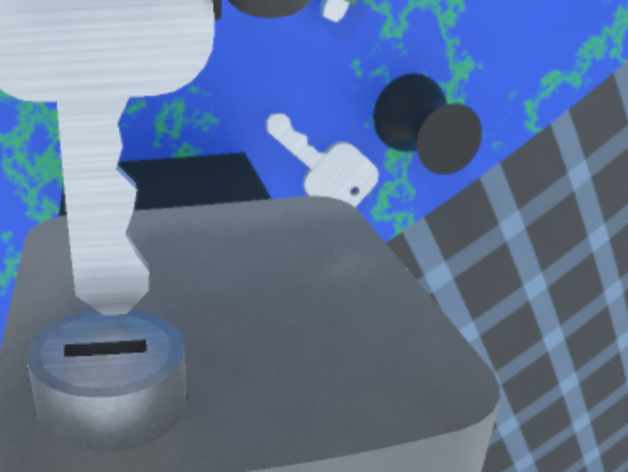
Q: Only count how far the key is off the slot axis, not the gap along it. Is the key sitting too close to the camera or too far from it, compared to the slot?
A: Too far
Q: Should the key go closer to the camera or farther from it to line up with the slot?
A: Closer
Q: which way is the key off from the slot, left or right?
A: right
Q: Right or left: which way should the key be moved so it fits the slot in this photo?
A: left
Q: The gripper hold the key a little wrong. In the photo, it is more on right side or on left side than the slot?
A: Right side
